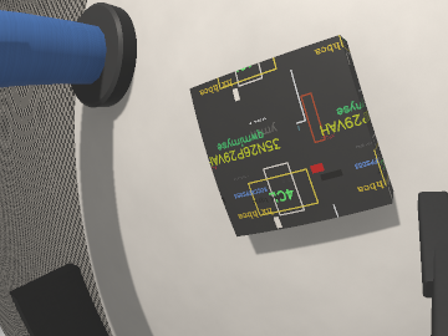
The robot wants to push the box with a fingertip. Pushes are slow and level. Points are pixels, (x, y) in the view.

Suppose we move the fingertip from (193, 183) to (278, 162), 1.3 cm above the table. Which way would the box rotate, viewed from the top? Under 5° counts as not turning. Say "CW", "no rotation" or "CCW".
CCW
